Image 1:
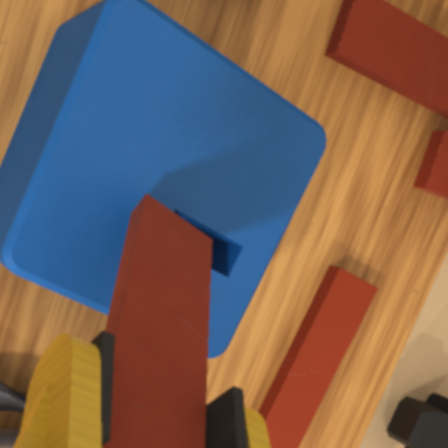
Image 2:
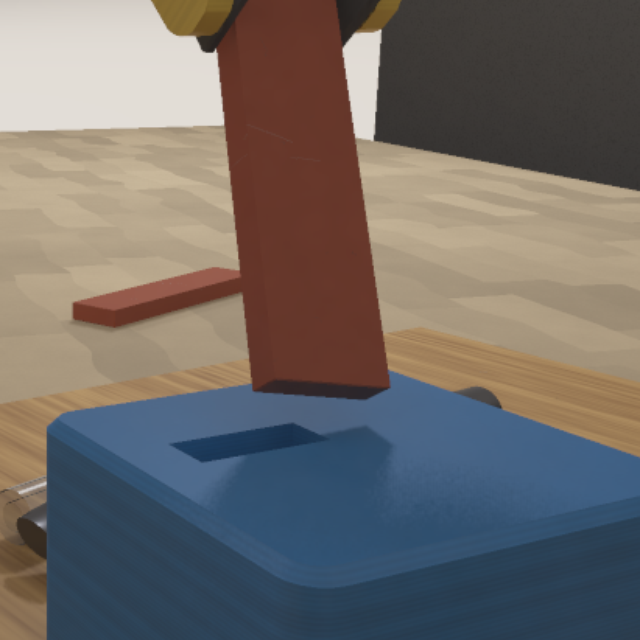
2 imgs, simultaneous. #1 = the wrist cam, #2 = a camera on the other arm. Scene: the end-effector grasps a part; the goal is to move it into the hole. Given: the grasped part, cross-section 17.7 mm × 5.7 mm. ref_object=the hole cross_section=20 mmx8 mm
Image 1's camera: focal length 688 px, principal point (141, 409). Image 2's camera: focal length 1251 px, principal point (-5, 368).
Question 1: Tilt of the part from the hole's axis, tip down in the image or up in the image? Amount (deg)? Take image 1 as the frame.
up, 28°
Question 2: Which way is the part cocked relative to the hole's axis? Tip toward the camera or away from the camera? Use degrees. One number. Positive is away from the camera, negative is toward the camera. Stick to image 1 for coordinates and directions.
+20
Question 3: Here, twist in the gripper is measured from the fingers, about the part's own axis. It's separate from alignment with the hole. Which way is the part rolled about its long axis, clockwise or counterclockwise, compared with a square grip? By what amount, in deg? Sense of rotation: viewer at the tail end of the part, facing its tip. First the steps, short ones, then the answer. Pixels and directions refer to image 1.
Across its tip, its midline runs from (138, 202) to (204, 248)
Square in the fingers, that would run from (138, 203) to (204, 247)
So it's rolled about 1° clockwise
So: clockwise, 1°
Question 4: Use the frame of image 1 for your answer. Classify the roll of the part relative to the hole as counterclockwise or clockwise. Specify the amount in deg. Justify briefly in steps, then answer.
Across its tip, its midline runs from (138, 202) to (204, 248)
Matched to the hole, that would run from (136, 205) to (206, 246)
So it's rolled about 5° clockwise
So: clockwise, 5°
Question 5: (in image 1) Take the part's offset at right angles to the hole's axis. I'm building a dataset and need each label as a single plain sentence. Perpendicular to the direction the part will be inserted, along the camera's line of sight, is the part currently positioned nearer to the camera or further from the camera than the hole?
It is positioned nearer to the camera.
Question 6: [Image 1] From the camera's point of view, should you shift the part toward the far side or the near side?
The far side
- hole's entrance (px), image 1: (202, 244)
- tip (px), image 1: (172, 226)
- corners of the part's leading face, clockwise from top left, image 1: (146, 192), (212, 239), (196, 257), (131, 212)
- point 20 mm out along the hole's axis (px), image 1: (244, 256)
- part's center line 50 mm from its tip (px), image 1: (153, 372)
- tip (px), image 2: (321, 390)
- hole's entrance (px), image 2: (249, 441)
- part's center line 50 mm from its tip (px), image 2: (281, 65)
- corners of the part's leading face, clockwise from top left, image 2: (252, 392), (275, 379), (390, 388), (365, 400)
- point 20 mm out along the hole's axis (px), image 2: (256, 292)
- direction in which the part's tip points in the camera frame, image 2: [0.04, 0.95, -0.32]
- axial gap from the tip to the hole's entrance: 5.5 mm
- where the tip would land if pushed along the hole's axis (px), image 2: (319, 429)
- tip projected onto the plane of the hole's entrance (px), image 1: (162, 223)
